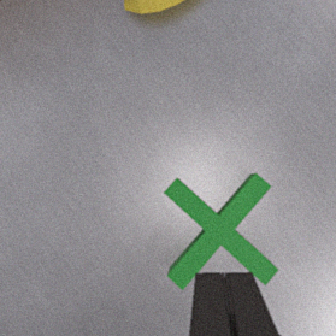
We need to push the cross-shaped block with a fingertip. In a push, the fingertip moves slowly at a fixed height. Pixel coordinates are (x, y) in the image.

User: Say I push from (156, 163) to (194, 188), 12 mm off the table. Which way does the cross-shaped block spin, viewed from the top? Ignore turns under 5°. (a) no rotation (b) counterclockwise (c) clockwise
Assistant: c
